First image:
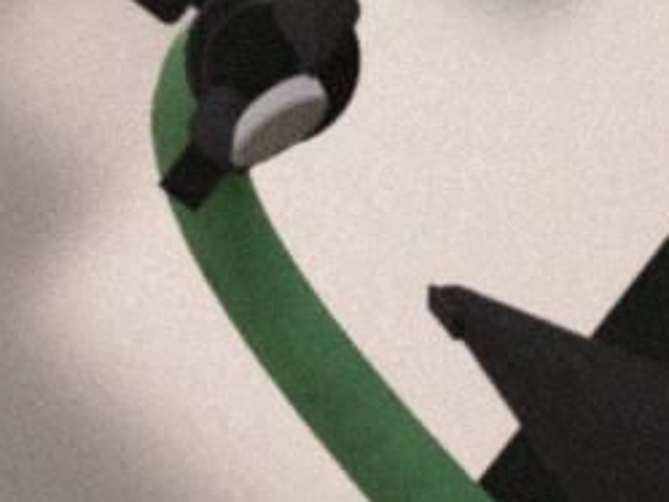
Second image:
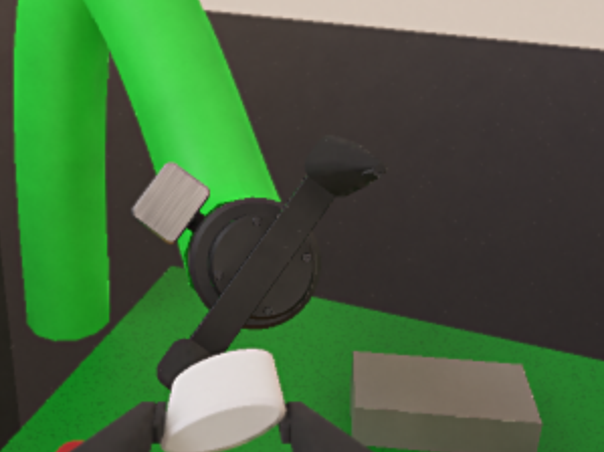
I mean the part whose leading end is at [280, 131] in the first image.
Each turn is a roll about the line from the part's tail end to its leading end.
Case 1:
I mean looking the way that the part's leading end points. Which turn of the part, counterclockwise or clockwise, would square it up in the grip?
clockwise
